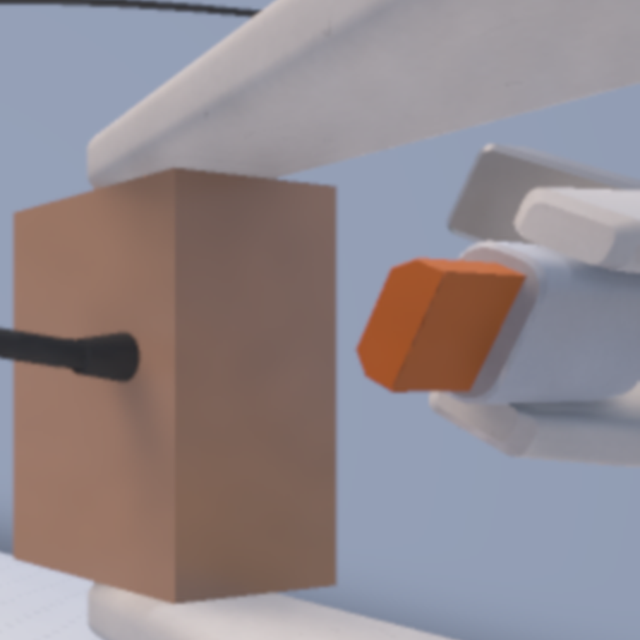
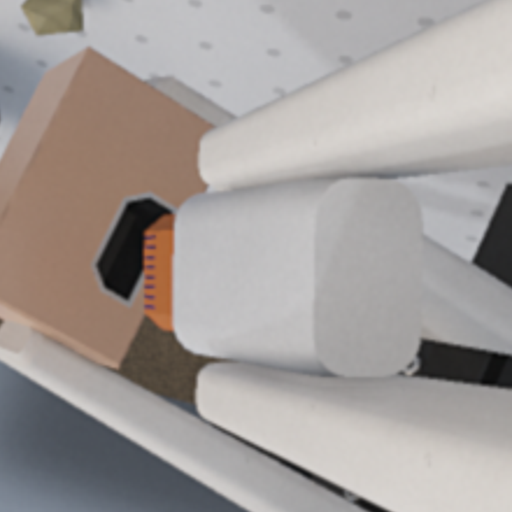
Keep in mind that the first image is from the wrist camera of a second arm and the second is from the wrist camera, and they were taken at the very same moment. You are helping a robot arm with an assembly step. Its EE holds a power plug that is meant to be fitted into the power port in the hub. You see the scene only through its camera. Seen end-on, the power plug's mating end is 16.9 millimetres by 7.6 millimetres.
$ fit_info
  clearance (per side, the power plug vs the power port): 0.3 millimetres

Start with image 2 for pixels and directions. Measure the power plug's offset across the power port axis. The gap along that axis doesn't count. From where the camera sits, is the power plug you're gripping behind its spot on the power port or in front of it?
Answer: In front
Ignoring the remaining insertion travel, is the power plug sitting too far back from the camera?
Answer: No.
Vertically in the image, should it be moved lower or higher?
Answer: Higher
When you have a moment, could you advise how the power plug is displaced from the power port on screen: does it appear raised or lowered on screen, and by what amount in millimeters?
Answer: Lowered, 4 mm
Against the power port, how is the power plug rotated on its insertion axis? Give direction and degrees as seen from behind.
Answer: Anticlockwise 28°
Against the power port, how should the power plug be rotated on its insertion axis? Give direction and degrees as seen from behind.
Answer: Clockwise 28°
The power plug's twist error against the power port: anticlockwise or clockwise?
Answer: The twist error is anticlockwise.
